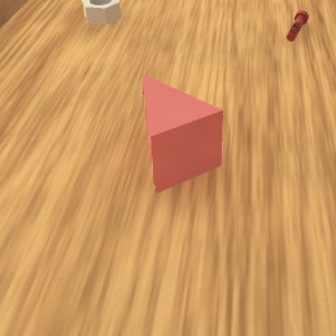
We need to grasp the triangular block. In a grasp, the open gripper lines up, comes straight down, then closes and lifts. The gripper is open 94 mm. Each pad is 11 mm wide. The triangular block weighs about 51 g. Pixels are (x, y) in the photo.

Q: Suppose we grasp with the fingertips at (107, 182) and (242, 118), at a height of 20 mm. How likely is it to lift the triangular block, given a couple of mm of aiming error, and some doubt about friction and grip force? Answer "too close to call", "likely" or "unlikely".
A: likely
